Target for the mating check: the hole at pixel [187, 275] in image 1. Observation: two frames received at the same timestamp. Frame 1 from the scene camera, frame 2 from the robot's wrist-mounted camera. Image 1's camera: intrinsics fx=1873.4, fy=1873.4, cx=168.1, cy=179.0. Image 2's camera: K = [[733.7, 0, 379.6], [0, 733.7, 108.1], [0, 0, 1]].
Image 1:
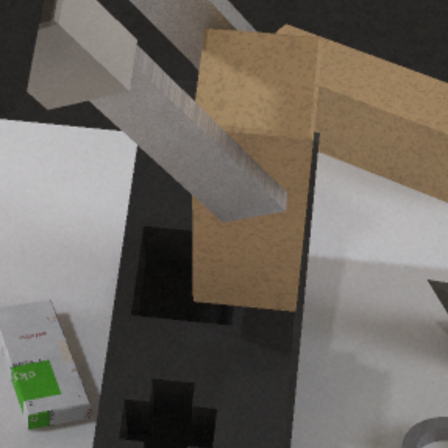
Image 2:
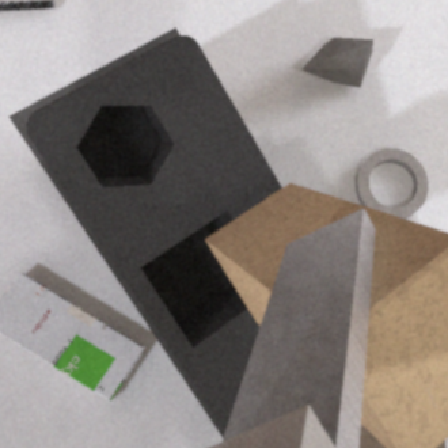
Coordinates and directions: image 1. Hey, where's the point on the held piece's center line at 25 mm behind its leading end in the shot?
[251, 229]
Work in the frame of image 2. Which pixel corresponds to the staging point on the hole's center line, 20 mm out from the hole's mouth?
[223, 291]
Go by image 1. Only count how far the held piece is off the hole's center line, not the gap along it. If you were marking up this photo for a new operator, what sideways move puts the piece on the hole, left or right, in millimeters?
Left, 22 mm
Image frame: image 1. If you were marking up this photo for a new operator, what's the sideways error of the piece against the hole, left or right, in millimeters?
Right, 22 mm
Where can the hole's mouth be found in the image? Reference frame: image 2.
[210, 278]
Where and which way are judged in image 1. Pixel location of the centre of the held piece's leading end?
[249, 262]
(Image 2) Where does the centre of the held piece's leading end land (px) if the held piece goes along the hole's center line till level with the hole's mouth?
[260, 243]
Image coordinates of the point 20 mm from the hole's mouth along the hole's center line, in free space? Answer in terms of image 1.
[186, 249]
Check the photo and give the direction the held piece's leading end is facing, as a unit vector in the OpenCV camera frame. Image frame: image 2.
[-0.43, -0.01, 0.90]
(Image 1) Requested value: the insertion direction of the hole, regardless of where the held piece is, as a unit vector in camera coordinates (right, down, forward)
[0.02, 0.49, 0.87]
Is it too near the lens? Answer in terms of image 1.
Yes
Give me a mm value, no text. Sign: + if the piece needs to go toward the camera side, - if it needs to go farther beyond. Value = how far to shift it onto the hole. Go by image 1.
-2
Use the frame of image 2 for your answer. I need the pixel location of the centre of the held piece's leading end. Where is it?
[272, 250]
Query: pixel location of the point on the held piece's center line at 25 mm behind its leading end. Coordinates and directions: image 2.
[295, 265]
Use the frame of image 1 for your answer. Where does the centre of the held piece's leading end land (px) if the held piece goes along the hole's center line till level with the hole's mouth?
[248, 281]
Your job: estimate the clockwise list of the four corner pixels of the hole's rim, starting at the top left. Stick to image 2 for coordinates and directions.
[140, 267], [227, 210], [275, 288], [192, 348]
